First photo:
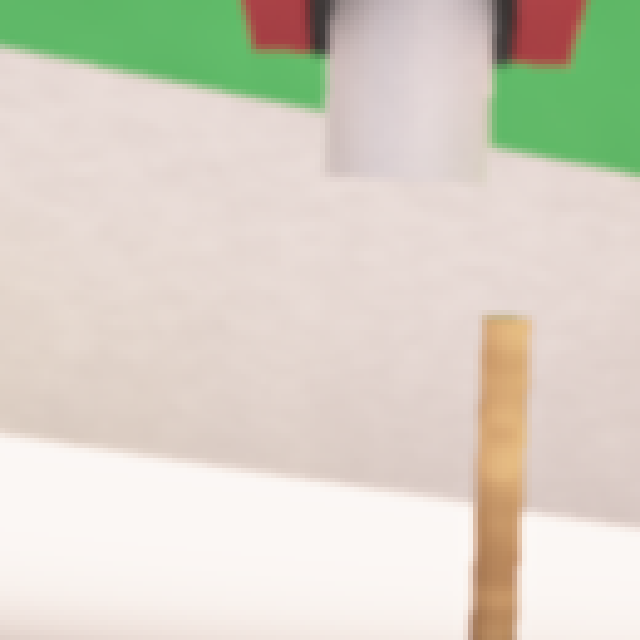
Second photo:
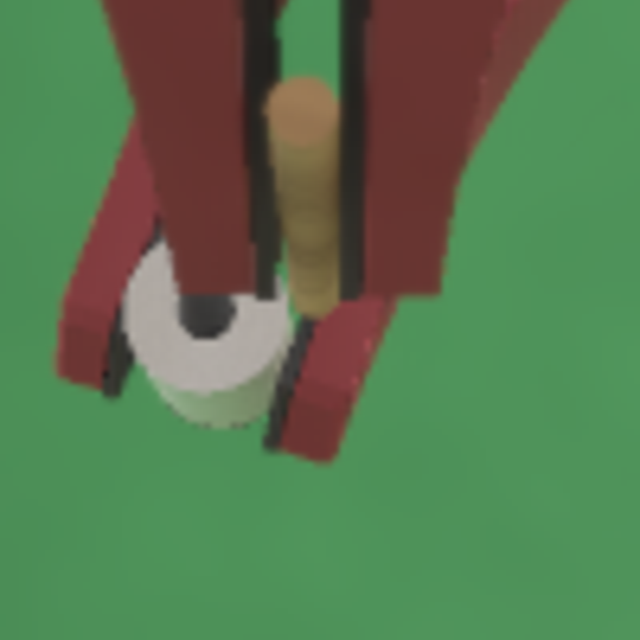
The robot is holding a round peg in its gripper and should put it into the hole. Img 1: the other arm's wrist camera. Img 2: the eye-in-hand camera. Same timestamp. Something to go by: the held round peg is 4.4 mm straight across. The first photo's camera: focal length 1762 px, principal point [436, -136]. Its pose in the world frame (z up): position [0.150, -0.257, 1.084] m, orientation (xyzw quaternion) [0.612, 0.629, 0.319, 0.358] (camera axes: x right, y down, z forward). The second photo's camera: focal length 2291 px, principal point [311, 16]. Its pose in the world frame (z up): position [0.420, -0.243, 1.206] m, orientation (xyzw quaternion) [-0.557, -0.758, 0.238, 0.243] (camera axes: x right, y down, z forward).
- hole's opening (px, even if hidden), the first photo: [404, 178]
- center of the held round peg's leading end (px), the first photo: [506, 317]
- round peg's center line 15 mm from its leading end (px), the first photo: [499, 488]
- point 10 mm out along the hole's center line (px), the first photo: [398, 287]
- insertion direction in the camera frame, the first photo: [0.05, -0.99, 0.15]
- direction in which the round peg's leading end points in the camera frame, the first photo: [0.05, -0.99, 0.15]
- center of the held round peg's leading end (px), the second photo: [314, 293]
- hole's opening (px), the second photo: [205, 310]
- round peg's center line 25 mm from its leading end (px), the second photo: [311, 241]
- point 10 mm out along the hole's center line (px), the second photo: [199, 292]
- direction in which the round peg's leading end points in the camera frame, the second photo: [0.01, 0.28, 0.96]
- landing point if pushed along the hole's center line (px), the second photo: [316, 314]
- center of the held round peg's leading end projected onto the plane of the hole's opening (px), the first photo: [512, 185]

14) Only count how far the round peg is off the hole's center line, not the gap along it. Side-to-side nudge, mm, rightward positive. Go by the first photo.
-10.1 mm

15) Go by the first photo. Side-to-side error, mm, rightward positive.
10.1 mm
